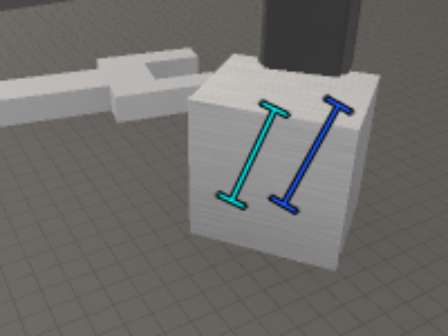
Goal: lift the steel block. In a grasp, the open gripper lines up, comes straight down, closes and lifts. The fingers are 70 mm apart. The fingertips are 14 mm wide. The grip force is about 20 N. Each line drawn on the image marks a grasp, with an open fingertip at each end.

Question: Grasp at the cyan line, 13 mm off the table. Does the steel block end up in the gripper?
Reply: No
